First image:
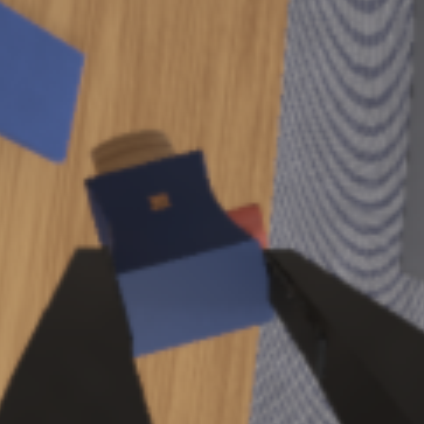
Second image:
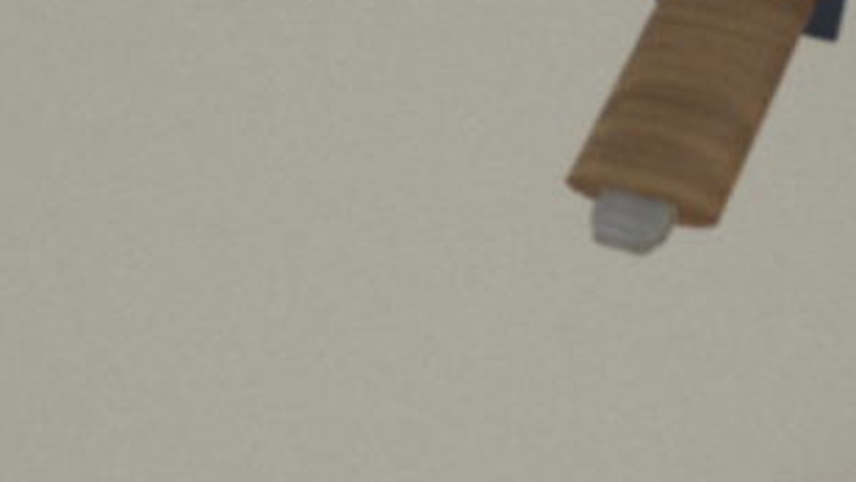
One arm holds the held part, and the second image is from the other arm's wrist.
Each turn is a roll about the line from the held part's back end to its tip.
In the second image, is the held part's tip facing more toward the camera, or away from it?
Toward
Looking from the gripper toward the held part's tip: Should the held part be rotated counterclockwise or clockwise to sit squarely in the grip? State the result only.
Clockwise
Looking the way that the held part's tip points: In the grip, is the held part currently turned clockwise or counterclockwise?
Counterclockwise
